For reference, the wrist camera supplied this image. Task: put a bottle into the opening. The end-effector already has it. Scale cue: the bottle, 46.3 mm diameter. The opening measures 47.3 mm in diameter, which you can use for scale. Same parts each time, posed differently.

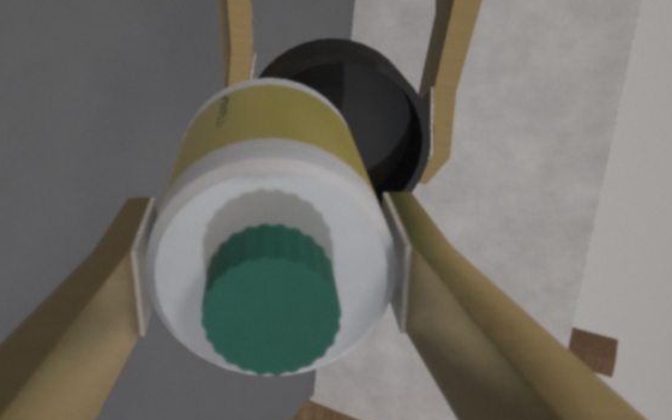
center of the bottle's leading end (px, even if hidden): (267, 160)
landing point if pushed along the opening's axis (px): (266, 150)

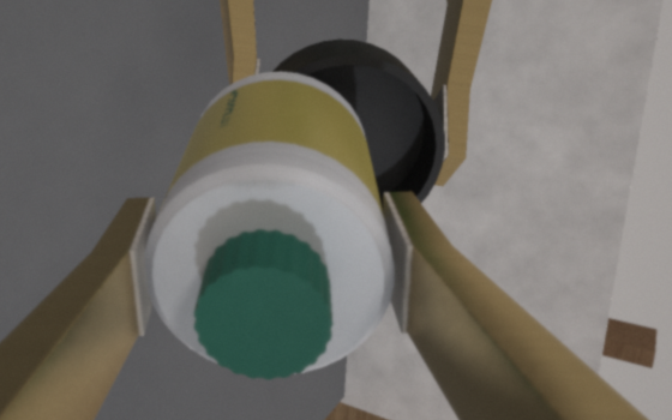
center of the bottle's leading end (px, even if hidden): (278, 153)
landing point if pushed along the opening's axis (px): (278, 152)

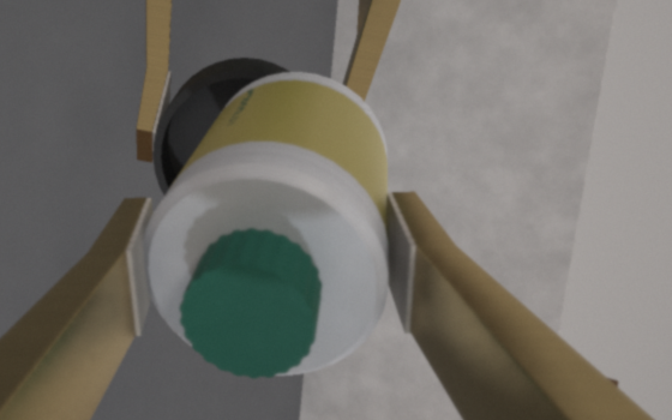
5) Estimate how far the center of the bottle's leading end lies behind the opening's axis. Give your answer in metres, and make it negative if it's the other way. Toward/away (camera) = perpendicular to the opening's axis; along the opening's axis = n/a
-0.0052
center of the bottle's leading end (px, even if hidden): (297, 154)
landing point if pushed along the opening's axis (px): (295, 140)

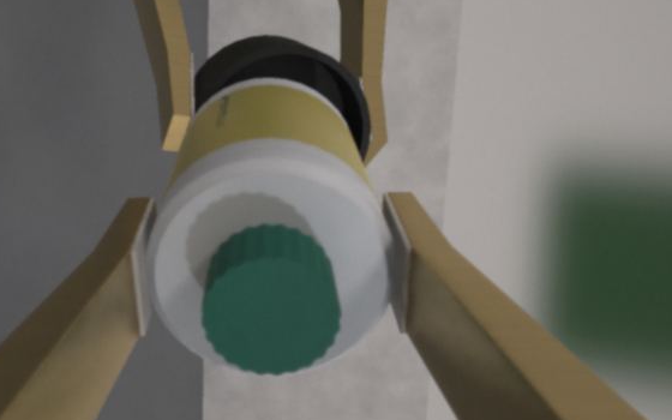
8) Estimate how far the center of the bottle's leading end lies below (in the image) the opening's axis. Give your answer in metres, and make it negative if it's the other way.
0.0034
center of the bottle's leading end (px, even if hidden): (267, 160)
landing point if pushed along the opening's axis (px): (259, 152)

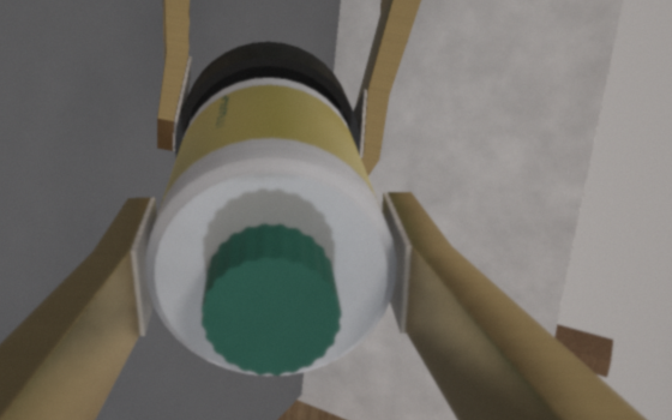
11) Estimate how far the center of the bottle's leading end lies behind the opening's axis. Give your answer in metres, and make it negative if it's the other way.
0.0000
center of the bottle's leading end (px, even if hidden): (267, 160)
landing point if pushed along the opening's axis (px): (266, 149)

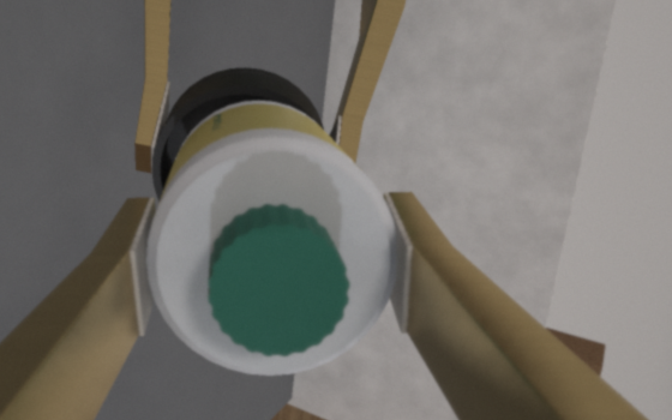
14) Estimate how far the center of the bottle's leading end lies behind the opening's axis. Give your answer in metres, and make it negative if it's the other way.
-0.0014
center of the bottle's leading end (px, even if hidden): (257, 184)
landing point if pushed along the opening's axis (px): (257, 170)

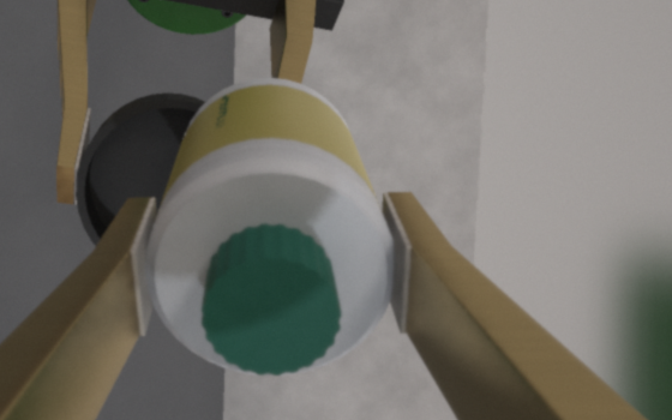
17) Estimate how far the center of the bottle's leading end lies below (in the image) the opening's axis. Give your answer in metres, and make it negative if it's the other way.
-0.0100
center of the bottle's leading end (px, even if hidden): (267, 160)
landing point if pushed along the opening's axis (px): (262, 155)

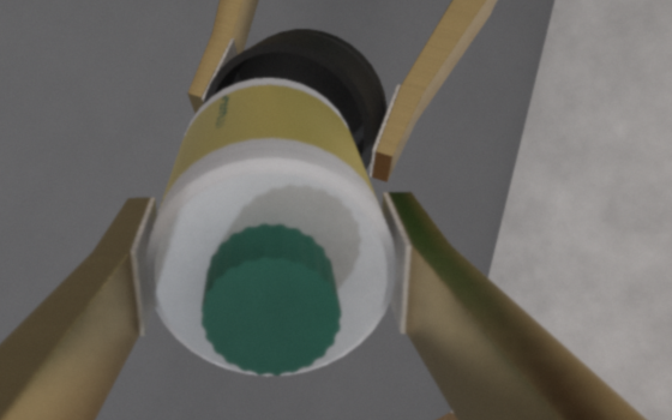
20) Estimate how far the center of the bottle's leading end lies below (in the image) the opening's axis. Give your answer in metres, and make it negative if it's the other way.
0.0018
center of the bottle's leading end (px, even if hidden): (267, 160)
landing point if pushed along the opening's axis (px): (287, 139)
